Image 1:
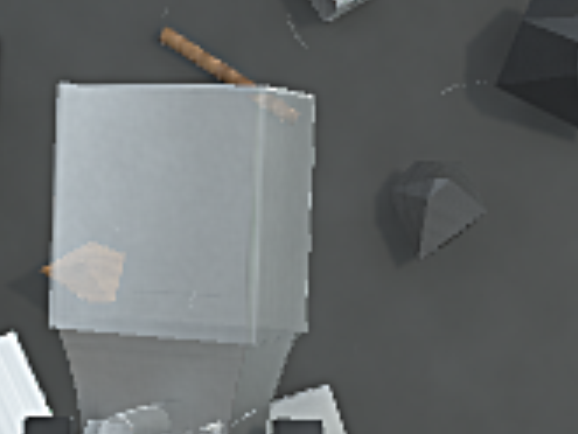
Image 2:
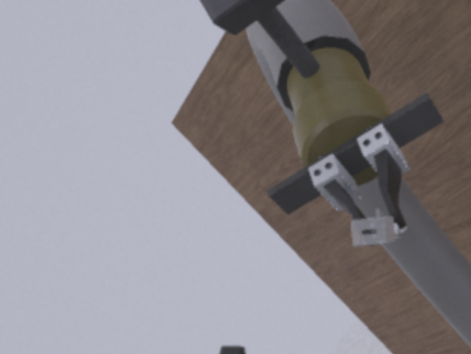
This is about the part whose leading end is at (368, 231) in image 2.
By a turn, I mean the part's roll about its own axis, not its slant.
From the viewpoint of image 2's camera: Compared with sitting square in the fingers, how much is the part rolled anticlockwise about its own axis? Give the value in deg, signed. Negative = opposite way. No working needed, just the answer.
-23.7
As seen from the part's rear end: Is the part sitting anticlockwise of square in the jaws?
yes
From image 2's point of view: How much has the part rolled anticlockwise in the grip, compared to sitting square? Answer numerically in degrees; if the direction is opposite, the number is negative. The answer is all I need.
-23.7
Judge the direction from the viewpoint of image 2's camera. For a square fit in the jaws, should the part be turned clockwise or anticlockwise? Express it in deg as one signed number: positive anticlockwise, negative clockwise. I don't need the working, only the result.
23.7
